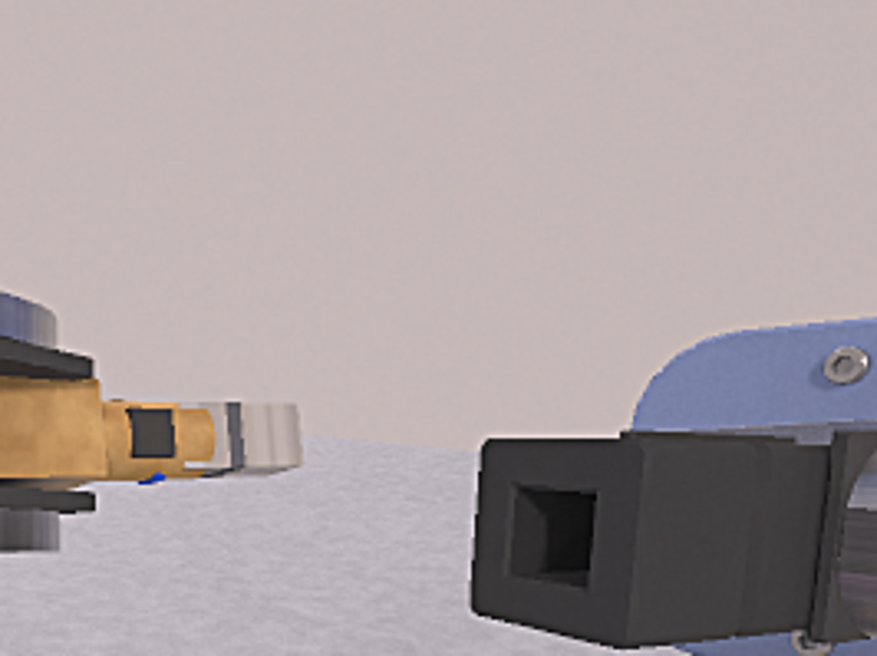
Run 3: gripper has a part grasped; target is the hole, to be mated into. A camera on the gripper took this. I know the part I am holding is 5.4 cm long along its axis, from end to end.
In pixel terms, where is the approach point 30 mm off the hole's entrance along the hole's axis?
(227, 546)
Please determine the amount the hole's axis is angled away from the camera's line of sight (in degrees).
40 deg
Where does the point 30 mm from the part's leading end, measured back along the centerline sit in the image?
(21, 441)
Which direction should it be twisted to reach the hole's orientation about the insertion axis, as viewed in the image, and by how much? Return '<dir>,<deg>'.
clockwise,12
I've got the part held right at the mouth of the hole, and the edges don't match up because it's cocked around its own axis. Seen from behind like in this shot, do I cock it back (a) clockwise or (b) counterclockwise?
a
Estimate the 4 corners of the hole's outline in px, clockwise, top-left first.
(512, 487), (593, 493), (584, 589), (505, 575)
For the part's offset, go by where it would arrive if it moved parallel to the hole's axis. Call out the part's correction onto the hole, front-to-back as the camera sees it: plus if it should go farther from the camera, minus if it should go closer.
-29 mm
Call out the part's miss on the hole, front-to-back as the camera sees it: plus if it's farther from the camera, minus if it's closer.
+29 mm
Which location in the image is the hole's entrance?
(547, 536)
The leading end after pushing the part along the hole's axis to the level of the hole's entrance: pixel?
(327, 442)
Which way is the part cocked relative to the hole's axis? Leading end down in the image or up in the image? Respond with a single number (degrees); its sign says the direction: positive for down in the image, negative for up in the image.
-1
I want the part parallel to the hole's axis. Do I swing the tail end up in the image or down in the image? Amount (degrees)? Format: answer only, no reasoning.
Up, 1 deg
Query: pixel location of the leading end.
(283, 441)
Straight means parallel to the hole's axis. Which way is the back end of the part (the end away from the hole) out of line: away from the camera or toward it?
Toward it
